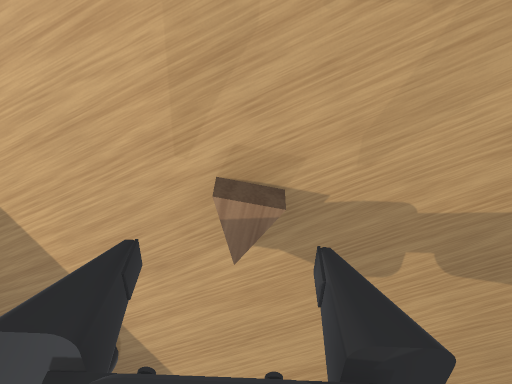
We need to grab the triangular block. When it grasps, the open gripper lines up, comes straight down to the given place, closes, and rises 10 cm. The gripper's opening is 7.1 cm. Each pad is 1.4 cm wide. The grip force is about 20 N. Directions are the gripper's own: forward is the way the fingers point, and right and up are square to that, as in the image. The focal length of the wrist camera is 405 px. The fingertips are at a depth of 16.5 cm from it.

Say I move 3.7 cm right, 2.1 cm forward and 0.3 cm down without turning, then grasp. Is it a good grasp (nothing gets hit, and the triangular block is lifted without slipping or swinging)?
No

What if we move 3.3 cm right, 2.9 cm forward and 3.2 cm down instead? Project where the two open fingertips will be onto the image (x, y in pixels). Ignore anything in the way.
[227, 261] and [365, 266]

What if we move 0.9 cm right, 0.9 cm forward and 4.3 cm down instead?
[175, 306] and [321, 312]

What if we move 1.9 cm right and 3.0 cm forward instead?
[197, 209] and [348, 215]

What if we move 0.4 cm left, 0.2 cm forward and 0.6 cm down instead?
[134, 259] and [304, 265]

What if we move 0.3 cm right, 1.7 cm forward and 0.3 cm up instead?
[157, 221] and [319, 227]

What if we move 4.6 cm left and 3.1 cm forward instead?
[58, 202] and [210, 209]
